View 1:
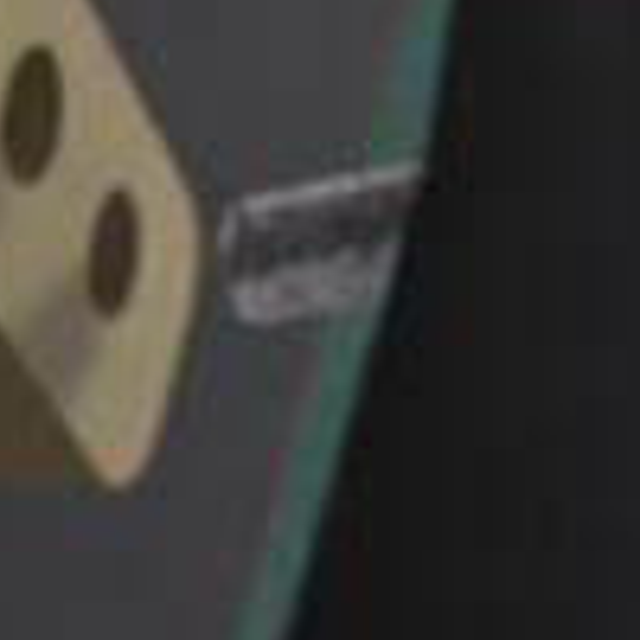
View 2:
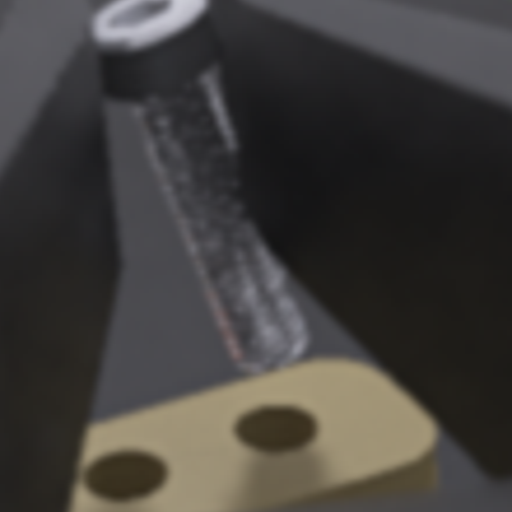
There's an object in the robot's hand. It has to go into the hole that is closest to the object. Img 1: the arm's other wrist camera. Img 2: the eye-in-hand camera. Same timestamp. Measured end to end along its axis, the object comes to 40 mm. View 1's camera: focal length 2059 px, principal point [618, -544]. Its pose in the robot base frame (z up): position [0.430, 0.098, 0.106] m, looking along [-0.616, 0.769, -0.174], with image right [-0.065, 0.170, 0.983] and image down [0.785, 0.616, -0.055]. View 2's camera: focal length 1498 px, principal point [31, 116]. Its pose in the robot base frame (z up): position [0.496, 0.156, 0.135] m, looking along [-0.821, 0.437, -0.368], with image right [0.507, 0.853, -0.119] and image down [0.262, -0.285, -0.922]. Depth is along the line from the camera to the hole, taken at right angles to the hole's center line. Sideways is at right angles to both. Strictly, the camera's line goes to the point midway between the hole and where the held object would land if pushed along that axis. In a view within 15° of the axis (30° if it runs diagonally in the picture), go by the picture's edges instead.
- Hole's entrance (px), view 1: [114, 253]
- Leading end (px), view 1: [247, 261]
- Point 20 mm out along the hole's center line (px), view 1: [385, 257]
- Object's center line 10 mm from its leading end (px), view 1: [374, 236]
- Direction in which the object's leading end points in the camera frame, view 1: [-0.92, 0.28, 0.28]
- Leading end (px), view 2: [270, 349]
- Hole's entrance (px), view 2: [276, 428]
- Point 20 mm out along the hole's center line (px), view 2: [264, 262]
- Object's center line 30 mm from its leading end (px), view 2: [175, 101]
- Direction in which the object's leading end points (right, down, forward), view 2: [0.37, 0.86, 0.37]
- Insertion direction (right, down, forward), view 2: [0.12, 0.92, 0.37]
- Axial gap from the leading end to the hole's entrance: 10.2 mm
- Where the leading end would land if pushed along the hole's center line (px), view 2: [276, 431]
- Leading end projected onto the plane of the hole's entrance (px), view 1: [111, 259]
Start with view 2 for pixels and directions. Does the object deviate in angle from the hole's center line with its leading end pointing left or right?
Right
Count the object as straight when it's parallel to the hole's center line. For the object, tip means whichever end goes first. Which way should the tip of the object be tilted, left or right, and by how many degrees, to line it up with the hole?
Left, 14 degrees
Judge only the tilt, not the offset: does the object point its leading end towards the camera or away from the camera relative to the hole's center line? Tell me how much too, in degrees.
Away, 3 degrees
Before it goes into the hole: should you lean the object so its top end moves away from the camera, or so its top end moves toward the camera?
away
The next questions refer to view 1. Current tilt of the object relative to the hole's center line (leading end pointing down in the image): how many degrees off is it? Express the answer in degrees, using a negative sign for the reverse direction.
10
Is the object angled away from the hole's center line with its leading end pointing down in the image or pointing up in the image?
Down
